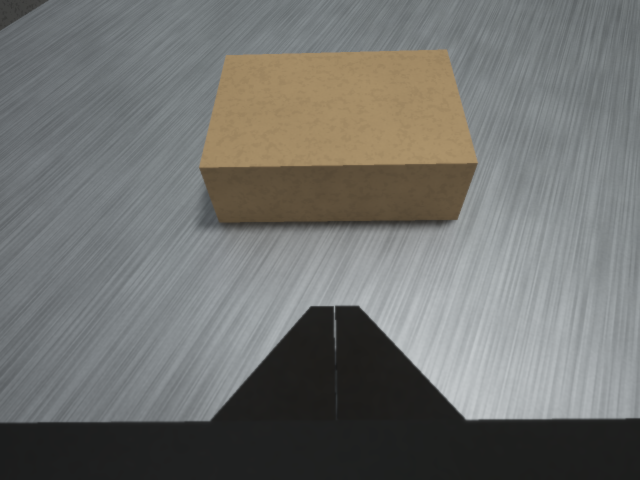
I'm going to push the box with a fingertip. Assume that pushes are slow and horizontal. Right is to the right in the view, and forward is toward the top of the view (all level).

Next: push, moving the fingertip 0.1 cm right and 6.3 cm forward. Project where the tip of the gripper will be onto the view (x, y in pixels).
(334, 142)

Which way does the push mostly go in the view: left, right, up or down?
up

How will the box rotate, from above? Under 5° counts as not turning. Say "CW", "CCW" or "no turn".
no turn

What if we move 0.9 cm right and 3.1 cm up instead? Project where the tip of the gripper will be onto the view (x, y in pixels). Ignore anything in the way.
(383, 252)

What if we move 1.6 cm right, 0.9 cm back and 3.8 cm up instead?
(440, 274)

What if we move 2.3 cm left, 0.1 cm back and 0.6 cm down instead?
(243, 340)
